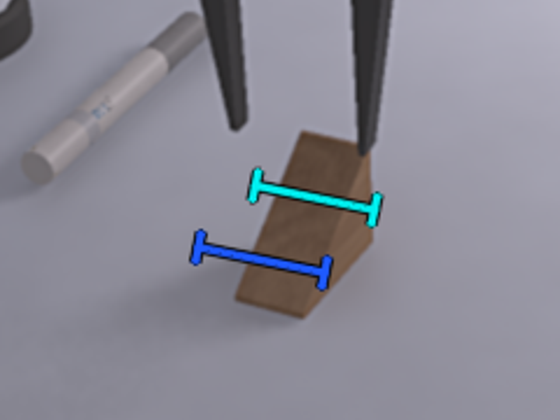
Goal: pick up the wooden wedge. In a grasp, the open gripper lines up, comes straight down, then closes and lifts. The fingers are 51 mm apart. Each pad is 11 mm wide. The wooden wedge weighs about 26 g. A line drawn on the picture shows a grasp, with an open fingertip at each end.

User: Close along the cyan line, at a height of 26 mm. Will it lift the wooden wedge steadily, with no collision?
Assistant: Yes
